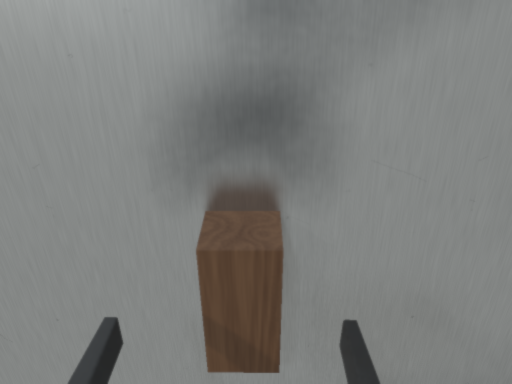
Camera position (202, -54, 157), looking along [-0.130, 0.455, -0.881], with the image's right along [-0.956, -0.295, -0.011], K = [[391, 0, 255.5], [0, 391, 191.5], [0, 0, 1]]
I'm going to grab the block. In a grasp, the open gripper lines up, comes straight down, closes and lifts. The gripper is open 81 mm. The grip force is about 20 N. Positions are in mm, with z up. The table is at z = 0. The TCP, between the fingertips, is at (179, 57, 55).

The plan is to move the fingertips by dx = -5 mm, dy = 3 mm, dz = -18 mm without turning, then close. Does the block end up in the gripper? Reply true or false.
false

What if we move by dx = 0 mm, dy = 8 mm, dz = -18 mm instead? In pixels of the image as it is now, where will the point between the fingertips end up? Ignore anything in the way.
(228, 312)

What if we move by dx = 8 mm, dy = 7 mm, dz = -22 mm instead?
(211, 299)

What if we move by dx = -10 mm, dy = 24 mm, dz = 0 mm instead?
(239, 378)

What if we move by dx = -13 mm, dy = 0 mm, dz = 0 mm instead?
(264, 340)

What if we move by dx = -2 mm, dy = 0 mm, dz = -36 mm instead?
(240, 270)

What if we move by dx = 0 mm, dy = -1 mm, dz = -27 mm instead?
(235, 281)

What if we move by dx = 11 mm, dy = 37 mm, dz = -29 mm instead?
(191, 332)
